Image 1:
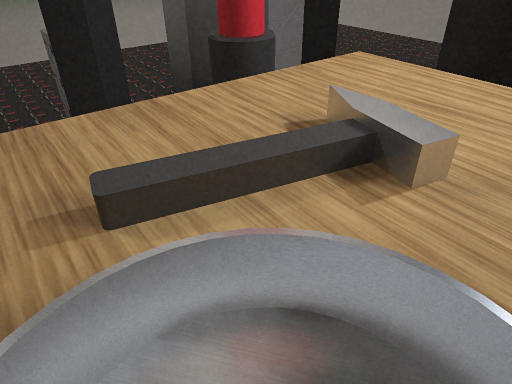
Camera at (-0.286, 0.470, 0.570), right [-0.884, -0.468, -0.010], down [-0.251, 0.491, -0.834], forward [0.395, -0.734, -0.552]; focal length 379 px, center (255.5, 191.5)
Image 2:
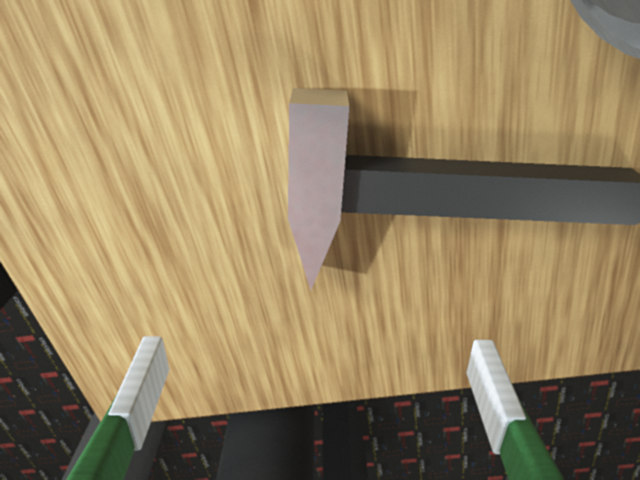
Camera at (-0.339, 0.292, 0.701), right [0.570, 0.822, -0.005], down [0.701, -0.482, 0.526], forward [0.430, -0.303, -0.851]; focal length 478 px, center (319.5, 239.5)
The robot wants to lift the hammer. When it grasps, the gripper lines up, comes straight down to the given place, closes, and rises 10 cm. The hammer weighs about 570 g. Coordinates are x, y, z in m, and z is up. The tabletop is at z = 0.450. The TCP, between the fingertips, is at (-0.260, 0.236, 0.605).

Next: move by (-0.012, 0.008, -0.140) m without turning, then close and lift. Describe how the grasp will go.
It's held firmly, and lifts cleanly.
